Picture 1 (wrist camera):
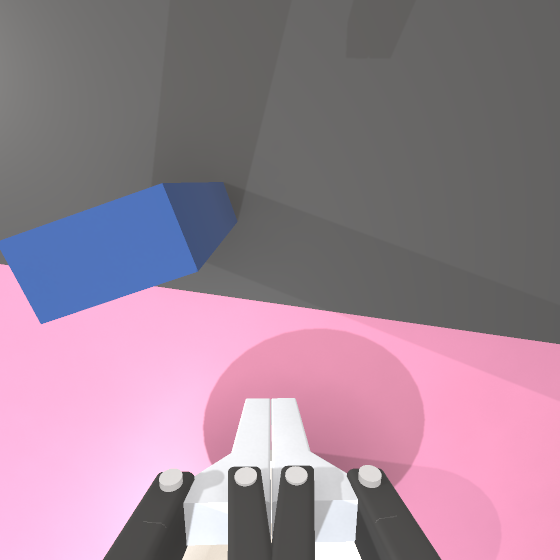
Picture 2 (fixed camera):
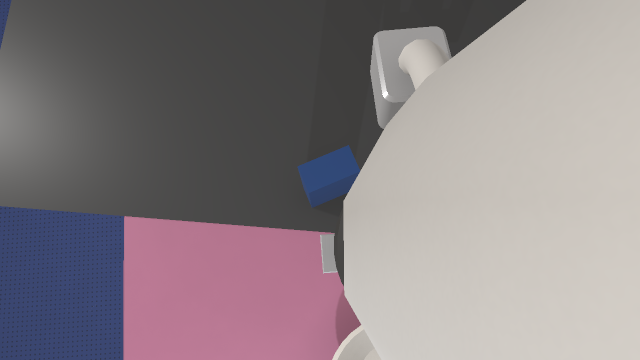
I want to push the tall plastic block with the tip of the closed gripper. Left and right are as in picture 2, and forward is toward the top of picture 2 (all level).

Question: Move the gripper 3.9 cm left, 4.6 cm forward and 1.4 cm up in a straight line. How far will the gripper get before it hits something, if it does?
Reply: About 4.6 cm
